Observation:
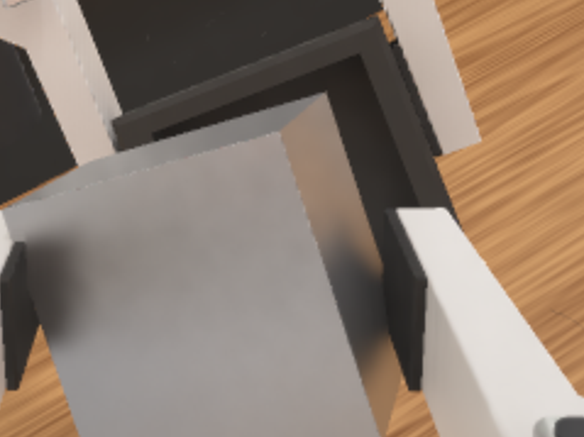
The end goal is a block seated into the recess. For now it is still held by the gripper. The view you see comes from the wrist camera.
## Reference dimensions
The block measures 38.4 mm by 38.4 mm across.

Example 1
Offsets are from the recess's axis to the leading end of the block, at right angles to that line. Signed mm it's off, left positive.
5.6 mm
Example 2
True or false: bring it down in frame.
False
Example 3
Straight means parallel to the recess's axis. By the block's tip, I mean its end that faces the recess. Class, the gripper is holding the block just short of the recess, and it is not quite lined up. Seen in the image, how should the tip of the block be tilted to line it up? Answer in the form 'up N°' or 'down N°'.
down 4.0°
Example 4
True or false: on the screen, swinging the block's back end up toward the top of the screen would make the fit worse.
False
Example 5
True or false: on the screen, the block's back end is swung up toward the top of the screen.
False
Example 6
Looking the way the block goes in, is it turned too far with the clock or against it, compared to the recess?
With it
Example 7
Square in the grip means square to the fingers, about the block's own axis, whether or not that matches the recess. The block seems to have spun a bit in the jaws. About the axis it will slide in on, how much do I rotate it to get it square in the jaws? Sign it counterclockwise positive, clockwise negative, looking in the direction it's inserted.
-18.7°
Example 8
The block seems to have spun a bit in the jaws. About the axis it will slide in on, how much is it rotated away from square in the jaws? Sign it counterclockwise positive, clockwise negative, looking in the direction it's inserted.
18.7°
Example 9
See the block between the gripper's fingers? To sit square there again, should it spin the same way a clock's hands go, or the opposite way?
It should spin the same way as a clock's hands, by 18.7°.
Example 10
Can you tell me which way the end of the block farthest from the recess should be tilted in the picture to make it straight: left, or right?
Right
